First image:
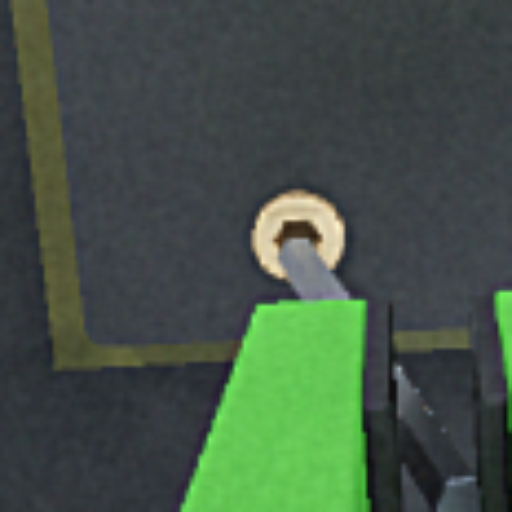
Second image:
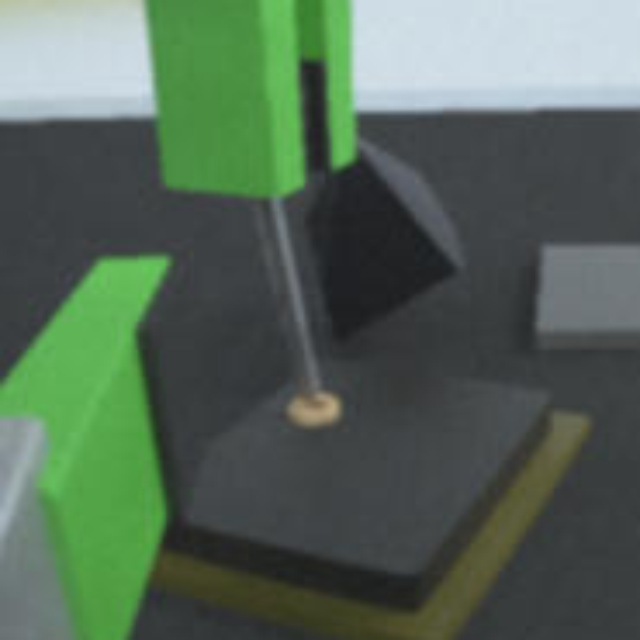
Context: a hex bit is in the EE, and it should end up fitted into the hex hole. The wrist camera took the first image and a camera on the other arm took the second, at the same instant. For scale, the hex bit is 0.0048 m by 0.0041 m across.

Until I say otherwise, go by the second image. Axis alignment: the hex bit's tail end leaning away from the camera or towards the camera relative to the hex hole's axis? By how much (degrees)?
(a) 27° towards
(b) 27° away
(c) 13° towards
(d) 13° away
c
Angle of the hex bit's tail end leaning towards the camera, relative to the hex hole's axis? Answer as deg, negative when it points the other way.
13
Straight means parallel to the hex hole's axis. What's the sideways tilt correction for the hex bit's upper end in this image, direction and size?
Right, 6°
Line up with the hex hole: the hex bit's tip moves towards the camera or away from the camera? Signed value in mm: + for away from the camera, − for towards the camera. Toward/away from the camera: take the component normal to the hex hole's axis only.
-1
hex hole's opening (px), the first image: [298, 241]
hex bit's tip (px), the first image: [297, 255]
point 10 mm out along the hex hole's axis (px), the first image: [292, 272]
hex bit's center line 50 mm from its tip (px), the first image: [414, 432]
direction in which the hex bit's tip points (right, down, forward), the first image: [-0.28, -0.24, 0.93]
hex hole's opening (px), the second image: [314, 403]
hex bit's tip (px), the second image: [309, 394]
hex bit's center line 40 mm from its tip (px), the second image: [272, 227]
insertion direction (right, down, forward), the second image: [0.03, 0.97, 0.23]
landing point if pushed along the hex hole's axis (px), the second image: [310, 402]
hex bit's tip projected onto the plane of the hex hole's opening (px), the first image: [298, 249]
